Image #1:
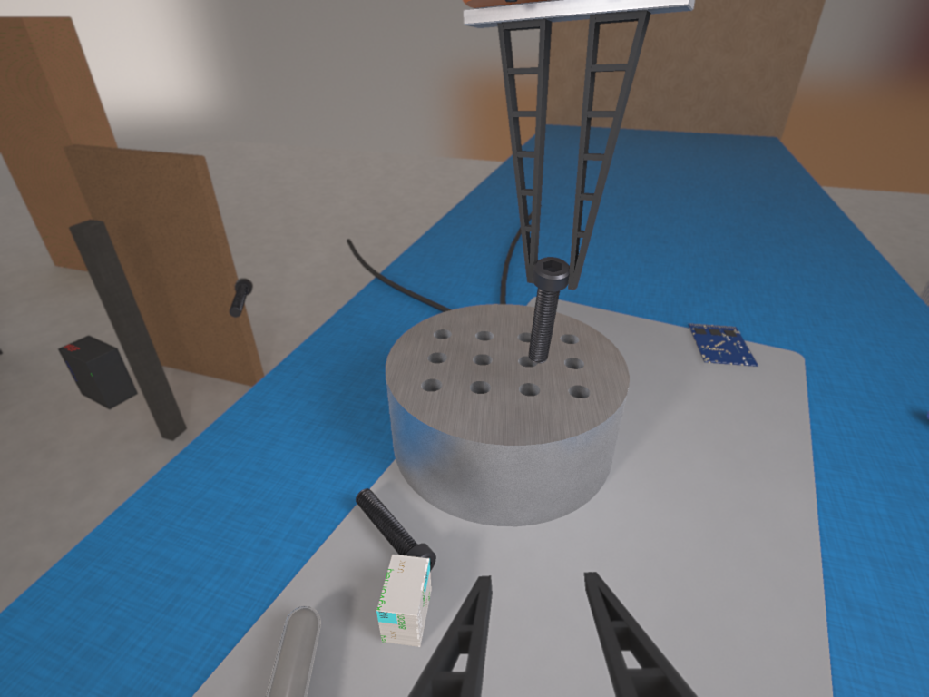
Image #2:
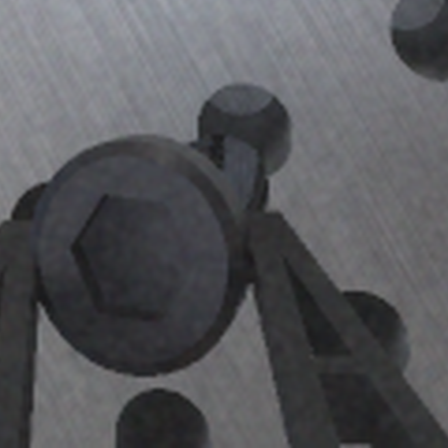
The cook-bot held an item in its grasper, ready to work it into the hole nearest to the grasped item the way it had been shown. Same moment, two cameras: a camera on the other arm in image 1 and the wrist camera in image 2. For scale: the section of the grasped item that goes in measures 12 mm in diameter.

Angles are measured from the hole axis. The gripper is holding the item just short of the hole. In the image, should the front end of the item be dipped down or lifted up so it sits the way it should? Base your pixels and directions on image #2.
up
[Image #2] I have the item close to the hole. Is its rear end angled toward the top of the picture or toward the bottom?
Top
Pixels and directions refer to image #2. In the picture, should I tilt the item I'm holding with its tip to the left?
Yes
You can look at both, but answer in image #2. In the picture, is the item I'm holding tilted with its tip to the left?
No
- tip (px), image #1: (537, 356)
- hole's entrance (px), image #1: (529, 389)
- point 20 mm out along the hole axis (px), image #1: (531, 363)
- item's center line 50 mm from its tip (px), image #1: (548, 290)
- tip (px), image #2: (222, 183)
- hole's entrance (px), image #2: (245, 132)
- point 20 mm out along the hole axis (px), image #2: (249, 171)
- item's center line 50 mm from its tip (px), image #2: (159, 234)
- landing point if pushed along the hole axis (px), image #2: (220, 132)
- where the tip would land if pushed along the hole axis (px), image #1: (534, 391)
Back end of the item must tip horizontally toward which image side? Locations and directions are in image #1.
Left
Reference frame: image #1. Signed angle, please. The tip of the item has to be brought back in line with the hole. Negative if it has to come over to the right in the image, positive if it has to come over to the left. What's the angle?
-2.6°
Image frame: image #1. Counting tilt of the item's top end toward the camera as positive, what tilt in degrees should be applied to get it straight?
-11.6°
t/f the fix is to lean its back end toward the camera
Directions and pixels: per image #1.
false
